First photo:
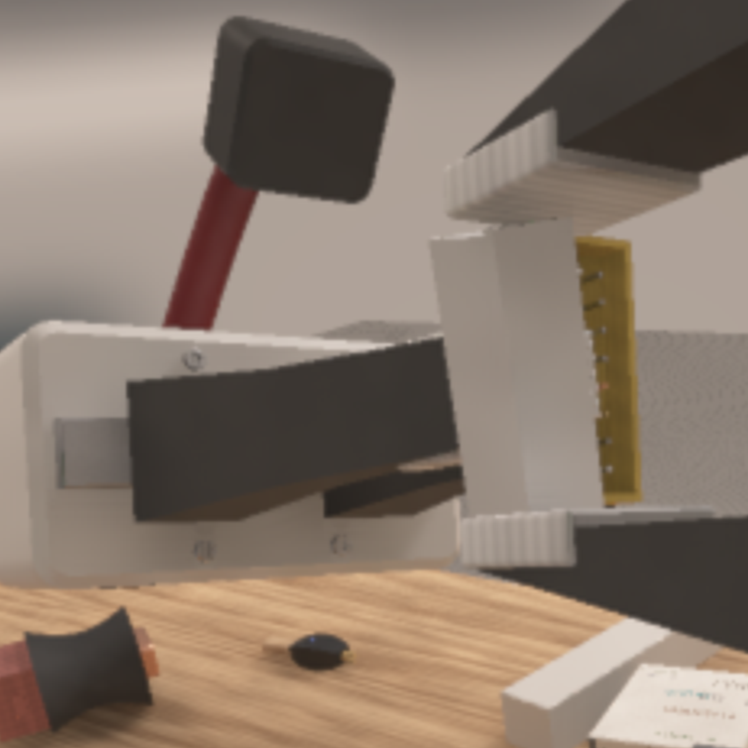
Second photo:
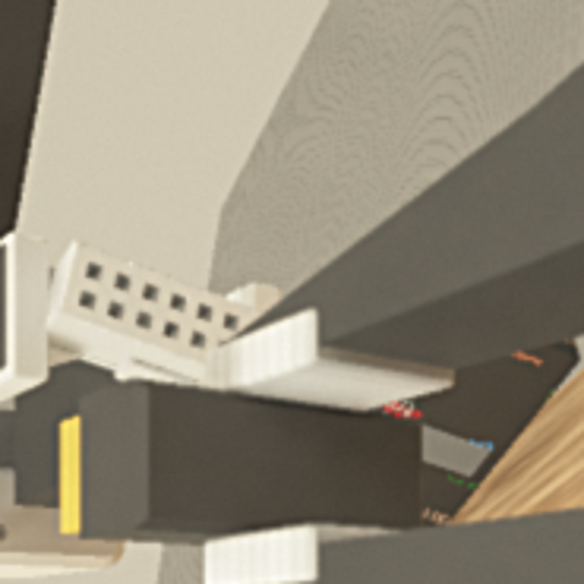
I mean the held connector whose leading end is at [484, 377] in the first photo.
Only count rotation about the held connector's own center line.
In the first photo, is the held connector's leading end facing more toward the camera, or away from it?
Away
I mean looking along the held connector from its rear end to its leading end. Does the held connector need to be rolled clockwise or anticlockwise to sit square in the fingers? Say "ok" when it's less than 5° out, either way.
Clockwise
